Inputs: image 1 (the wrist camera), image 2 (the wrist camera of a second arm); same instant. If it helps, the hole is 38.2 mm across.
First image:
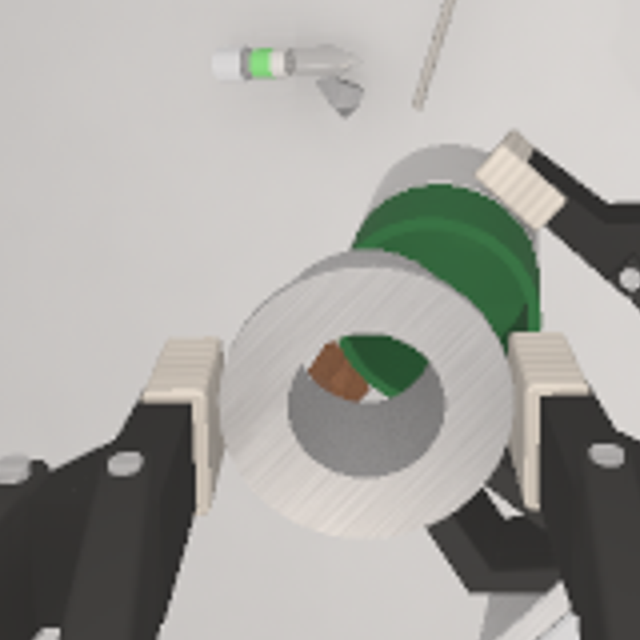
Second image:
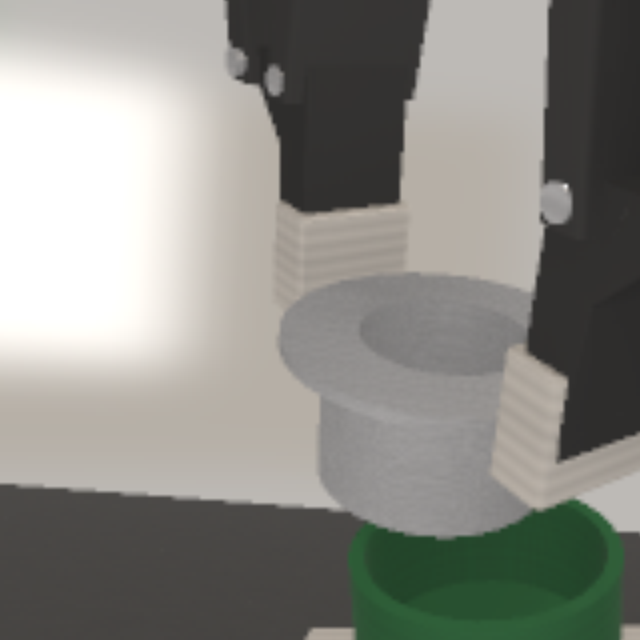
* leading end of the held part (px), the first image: [365, 339]
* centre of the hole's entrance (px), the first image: [434, 316]
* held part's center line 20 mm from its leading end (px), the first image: [366, 394]
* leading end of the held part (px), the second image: [432, 465]
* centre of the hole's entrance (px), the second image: [485, 546]
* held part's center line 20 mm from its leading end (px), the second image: [444, 356]
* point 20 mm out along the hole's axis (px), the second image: [483, 430]
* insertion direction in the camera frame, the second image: [0.02, 0.95, 0.30]
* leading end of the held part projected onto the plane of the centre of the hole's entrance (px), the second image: [434, 517]
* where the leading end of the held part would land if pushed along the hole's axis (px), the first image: [373, 316]
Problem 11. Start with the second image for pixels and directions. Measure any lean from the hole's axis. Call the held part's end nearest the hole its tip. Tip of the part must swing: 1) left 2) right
2
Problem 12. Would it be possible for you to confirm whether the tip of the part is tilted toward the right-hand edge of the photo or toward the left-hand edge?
It is tilted toward the left-hand edge.
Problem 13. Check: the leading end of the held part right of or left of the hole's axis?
left
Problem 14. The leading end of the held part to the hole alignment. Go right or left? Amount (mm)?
right, 8.1 mm
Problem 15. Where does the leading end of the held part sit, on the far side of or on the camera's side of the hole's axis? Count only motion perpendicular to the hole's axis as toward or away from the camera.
far side
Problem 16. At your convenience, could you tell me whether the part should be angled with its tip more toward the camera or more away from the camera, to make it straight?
Toward
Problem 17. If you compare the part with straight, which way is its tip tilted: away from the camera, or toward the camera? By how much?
Away from the camera, 7 degrees
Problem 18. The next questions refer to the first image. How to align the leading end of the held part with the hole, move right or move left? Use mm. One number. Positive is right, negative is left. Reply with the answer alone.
12.1
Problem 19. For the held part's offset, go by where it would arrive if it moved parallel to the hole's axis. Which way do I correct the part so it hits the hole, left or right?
right
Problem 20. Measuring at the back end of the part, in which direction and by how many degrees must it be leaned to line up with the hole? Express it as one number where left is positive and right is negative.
+9°
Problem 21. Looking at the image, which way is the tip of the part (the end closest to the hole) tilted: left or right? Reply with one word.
left
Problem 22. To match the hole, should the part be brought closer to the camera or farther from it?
Closer
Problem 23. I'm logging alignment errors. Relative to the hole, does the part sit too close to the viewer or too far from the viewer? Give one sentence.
It sits too far from the viewer.
